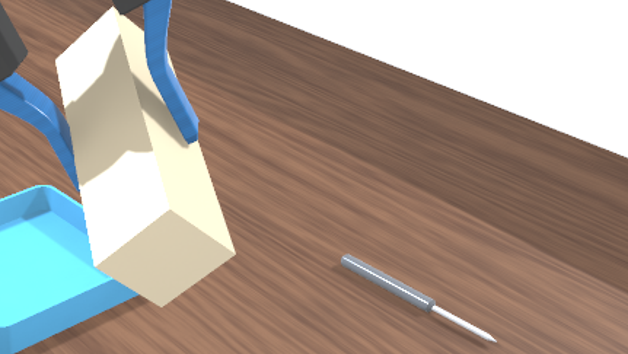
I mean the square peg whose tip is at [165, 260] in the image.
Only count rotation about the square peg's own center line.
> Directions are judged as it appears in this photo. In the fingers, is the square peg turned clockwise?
no
